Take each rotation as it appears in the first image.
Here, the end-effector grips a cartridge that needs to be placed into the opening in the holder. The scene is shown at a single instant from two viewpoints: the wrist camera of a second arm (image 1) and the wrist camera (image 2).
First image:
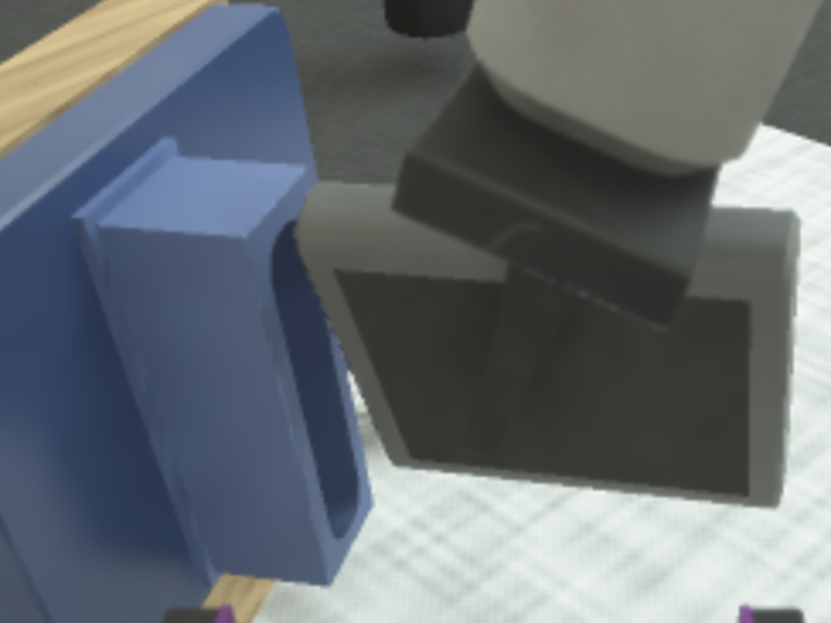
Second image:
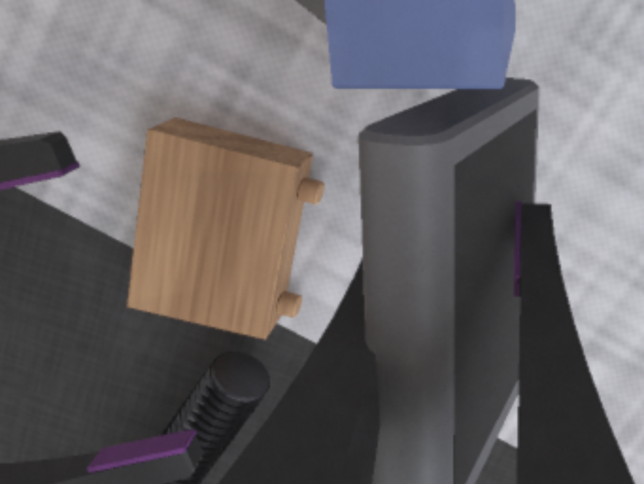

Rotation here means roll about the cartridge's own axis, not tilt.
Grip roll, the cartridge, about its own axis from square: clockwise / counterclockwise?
counterclockwise
